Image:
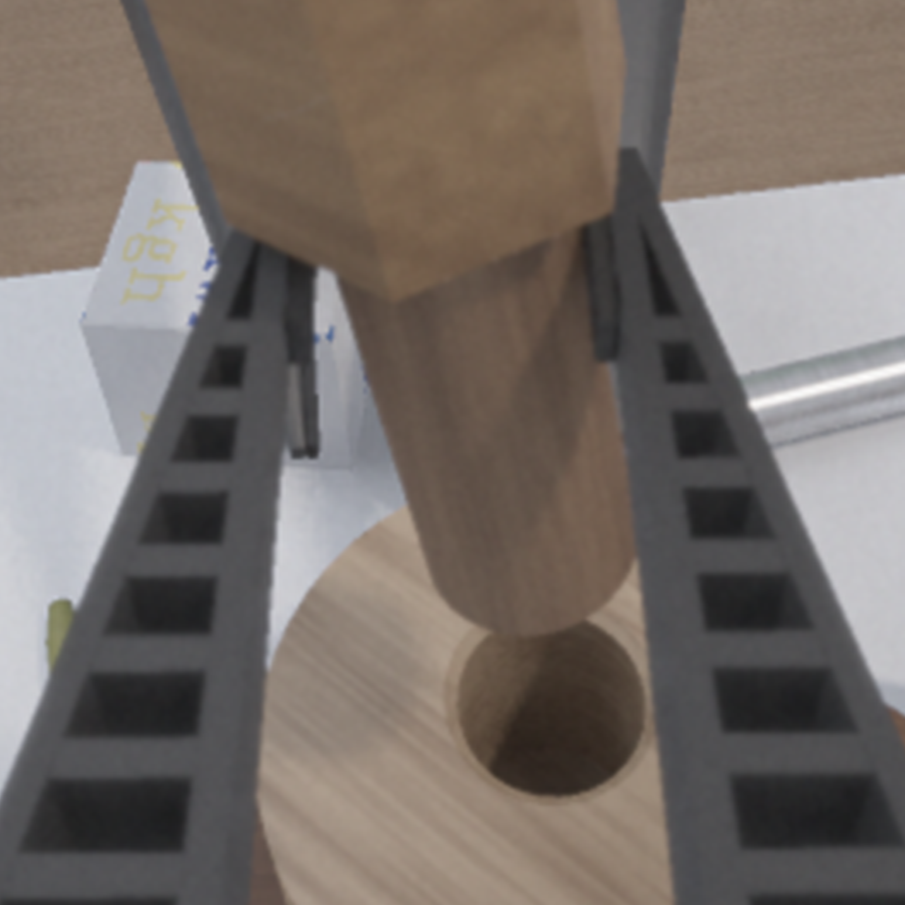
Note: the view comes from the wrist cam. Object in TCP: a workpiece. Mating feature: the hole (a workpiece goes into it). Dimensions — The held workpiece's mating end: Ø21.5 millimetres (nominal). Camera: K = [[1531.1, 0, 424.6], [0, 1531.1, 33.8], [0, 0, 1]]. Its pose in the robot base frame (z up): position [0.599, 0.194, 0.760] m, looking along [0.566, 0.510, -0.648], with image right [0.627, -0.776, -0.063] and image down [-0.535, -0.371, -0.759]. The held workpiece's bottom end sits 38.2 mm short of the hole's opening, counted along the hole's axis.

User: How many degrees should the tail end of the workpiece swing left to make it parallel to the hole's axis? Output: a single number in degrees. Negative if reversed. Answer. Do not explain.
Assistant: -8
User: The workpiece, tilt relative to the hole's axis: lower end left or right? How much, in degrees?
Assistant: right, 8 degrees
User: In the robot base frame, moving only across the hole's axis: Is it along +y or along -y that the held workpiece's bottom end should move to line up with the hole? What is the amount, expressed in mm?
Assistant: 0 mm
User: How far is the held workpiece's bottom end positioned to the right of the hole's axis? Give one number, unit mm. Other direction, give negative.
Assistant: -2
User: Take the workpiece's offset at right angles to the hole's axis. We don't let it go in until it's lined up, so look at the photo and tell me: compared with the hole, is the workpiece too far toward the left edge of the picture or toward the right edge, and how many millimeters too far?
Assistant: Toward the left edge, 2 mm
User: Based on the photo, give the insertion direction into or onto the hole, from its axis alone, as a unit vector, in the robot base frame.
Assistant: [0.00, 0.00, -1.00]
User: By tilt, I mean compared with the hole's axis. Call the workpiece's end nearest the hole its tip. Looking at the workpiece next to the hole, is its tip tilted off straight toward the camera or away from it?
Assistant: Its tip is tilted off toward the camera.
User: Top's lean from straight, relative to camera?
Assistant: 5° away from the camera.
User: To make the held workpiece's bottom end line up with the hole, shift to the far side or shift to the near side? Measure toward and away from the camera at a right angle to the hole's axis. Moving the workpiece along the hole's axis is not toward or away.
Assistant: far side
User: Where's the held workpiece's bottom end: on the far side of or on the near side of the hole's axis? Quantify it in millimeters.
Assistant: near side, 3 mm
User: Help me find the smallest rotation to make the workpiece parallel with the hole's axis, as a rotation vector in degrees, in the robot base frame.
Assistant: [9, 1, 0]
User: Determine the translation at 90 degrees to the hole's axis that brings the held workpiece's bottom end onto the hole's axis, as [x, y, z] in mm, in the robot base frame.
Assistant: [3.2, 0.3, 0.0]
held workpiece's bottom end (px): (530,538)
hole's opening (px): (550,694)
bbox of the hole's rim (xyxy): [456, 606, 646, 792]
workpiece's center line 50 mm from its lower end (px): (436,162)
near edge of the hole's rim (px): (553,792)
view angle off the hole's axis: 26 degrees
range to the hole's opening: 19.6 cm
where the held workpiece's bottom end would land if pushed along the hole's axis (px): (536,718)
